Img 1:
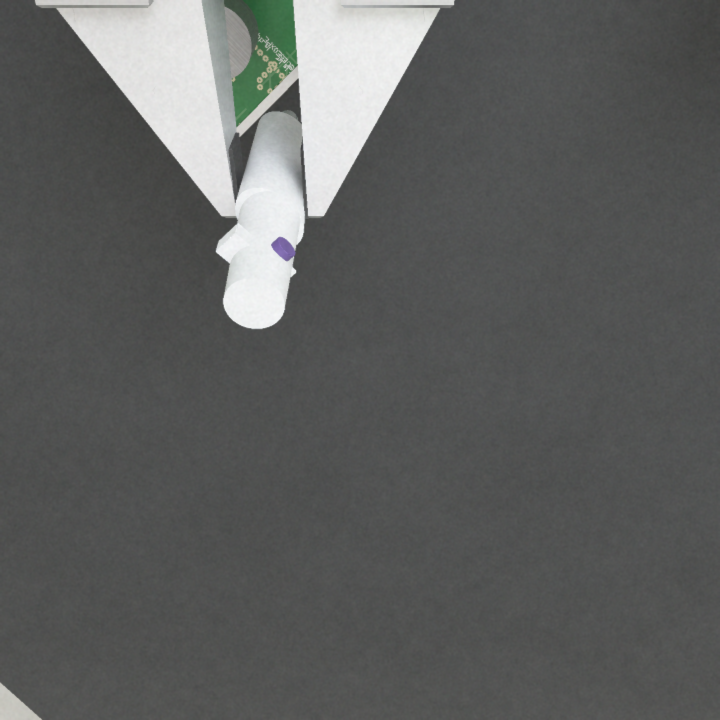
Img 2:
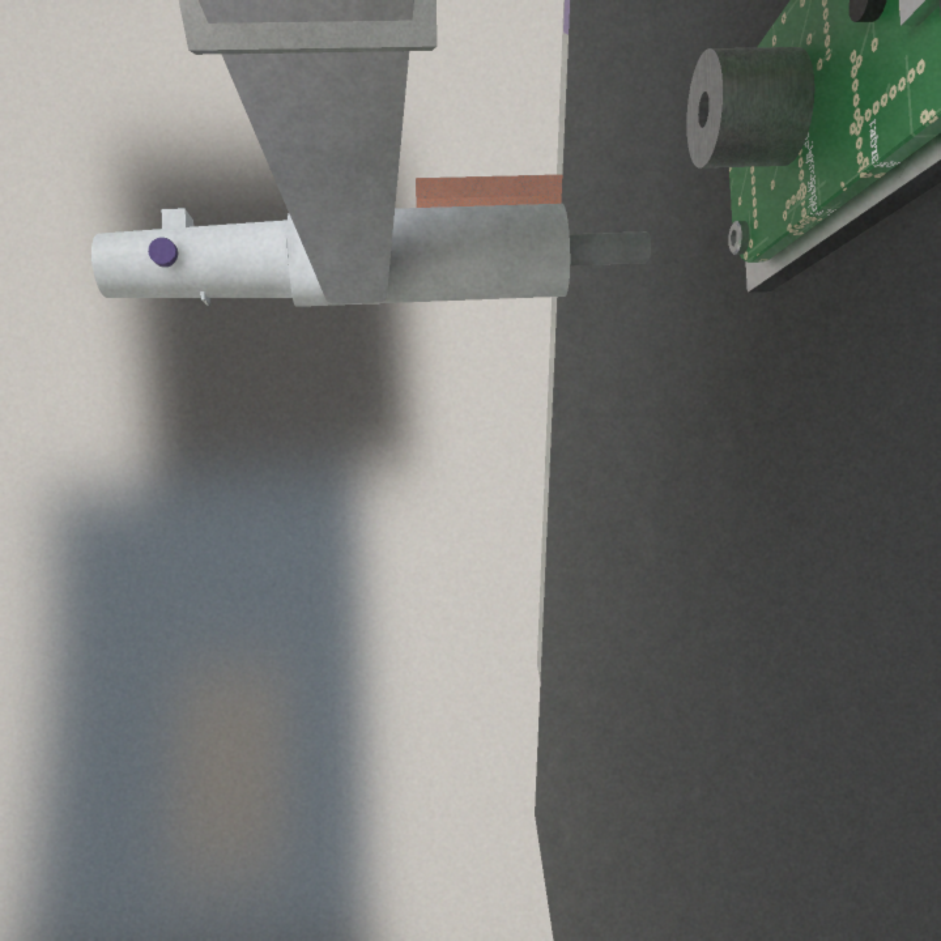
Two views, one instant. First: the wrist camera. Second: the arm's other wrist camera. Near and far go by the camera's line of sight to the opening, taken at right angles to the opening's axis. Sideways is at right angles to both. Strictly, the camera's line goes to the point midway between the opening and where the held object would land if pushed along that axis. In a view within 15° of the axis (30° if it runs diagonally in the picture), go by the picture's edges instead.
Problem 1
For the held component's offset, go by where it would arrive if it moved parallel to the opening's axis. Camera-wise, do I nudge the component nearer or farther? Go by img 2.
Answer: farther
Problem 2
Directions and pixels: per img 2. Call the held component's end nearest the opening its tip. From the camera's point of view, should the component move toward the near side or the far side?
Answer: Toward the far side.
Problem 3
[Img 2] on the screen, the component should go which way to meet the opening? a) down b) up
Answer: b
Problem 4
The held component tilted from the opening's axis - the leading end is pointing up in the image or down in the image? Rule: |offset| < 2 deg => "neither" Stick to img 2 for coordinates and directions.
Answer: neither
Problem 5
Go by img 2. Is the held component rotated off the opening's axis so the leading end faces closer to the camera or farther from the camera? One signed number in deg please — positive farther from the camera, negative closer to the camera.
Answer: 1
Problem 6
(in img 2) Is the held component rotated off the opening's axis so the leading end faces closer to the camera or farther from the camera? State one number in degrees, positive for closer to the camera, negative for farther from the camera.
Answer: -1
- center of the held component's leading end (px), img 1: (288, 119)
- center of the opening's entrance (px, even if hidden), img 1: (216, 43)
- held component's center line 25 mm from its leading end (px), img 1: (281, 157)
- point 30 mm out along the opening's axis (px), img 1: (192, 78)
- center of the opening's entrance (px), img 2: (703, 109)
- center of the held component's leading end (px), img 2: (646, 247)
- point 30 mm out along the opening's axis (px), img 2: (521, 113)
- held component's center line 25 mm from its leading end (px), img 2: (489, 252)
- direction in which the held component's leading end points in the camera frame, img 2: [1.00, -0.05, 0.07]
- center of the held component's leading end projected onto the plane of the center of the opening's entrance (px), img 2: (718, 245)
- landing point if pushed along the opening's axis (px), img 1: (291, 104)
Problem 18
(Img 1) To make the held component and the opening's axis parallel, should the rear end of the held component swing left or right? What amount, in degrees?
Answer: 1 deg left
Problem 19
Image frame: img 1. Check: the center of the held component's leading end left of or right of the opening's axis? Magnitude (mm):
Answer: 23.3 mm right
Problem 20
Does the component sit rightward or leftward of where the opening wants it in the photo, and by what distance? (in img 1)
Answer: Rightward, 23.3 mm
